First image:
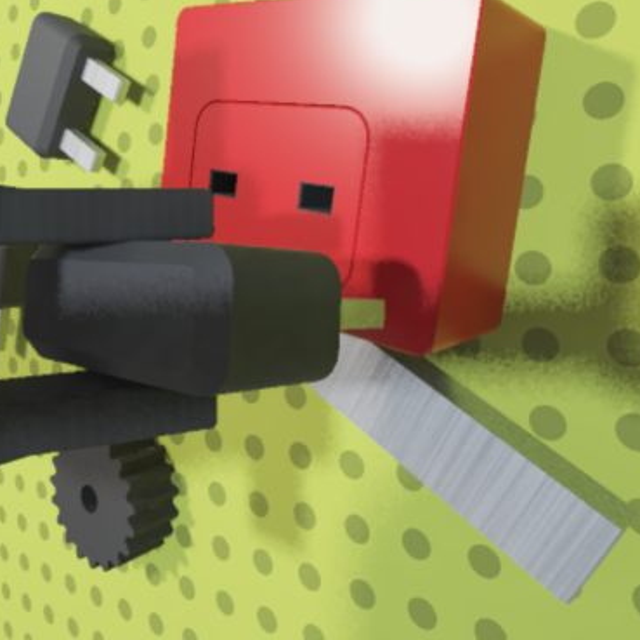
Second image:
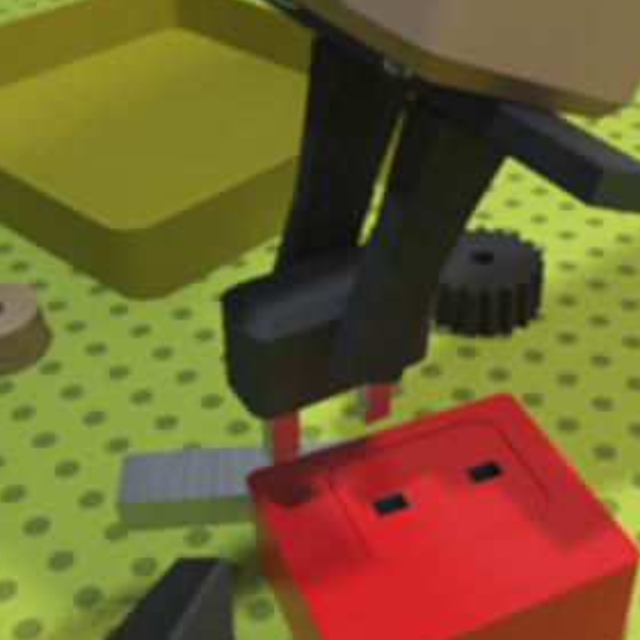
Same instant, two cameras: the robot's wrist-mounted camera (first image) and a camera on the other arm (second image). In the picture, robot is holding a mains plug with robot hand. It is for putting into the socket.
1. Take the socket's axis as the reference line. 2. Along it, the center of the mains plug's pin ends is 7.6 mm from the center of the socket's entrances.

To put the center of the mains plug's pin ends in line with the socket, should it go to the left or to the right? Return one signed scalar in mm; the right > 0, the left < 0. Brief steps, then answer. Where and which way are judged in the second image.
Leading end at (328, 435), socket at (438, 487)
Gap along the axis ≈ 7.6 mm
Pushed straight in, it lands at (330, 461)
Its miss has a component of 105.8 px to the left
Scale that way ≈ 4.72 px/mm
Offset = 105.8 / 4.72 = 22.4 mm
So: +22.4
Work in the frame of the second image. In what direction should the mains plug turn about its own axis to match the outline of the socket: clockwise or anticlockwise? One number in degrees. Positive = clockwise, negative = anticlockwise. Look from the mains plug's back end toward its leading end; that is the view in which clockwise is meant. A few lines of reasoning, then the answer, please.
Across its leading end, its midline runs from (267, 460) to (385, 411)
Matched to the socket, that would run from (263, 452) to (390, 418)
So it's rolled about 10° anticlockwise
So: +10
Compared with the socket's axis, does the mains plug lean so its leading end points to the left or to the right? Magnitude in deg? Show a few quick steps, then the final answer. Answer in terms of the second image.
Leading end at (328, 435)
30 mm back along its center line: (330, 325)
If it were straight, that would be at (317, 319)
The difference has a component of 13.8 px to the right
At about 5.33 px/mm, that's 13.8 / 5.33 = 2.6 mm
Its back end leans asin(2.6 / 30) = 5° that way, so its leading end points to the left
So: Left, 5°
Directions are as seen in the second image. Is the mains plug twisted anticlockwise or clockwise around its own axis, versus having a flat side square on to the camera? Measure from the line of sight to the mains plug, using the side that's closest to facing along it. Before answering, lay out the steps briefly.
Across its leading end, its midline runs from (267, 460) to (385, 411)
Square to the camera, that would run from (259, 433) to (395, 436)
So it's rolled about 32° anticlockwise
So: Anticlockwise
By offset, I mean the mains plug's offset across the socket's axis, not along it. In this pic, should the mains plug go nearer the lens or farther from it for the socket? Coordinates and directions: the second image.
Nearer
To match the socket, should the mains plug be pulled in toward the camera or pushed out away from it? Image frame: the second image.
Pulled in
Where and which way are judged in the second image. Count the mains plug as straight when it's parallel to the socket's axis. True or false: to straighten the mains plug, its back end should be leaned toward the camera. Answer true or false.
false
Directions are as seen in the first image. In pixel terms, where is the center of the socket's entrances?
(266, 190)
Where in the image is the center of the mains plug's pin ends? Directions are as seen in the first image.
(308, 306)
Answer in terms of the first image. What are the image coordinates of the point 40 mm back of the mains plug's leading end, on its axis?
(110, 307)
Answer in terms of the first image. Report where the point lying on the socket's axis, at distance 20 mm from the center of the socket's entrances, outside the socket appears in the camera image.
(191, 187)
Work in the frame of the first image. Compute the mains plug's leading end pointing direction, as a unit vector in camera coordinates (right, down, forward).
[0.71, 0.08, 0.70]
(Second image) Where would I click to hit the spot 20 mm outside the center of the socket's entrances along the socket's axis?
(438, 416)
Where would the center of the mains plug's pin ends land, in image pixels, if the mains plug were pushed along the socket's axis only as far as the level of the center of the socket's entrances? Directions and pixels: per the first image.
(334, 301)
